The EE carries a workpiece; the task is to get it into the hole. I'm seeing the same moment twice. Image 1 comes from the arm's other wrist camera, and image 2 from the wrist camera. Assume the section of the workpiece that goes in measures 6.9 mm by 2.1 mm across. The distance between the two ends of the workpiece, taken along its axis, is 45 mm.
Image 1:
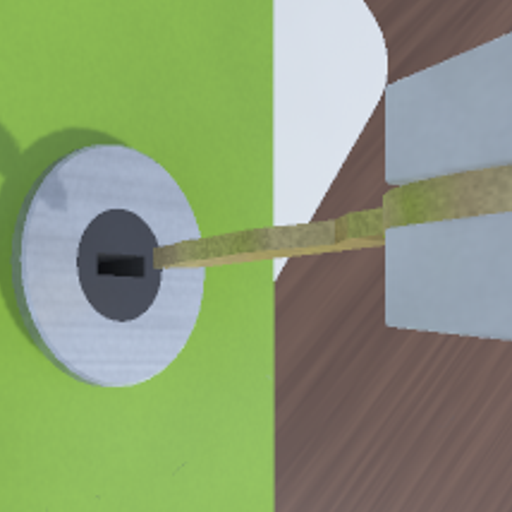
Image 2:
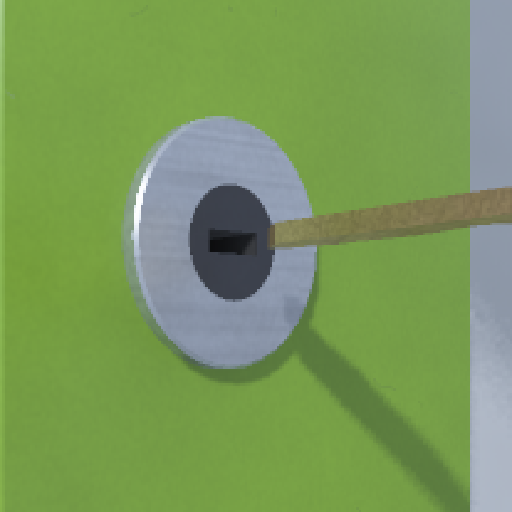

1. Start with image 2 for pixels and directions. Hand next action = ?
It's lined up and straight, so slide it straight in.
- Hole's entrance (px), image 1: [120, 265]
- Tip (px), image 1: [159, 258]
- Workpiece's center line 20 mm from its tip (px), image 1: [327, 235]
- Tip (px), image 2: [275, 238]
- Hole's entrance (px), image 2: [233, 242]
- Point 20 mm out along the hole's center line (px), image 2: [394, 221]
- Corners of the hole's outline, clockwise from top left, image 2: [208, 228], [256, 233], [256, 255], [208, 252]
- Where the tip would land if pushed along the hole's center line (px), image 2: [233, 243]
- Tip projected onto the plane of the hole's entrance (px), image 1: [120, 263]
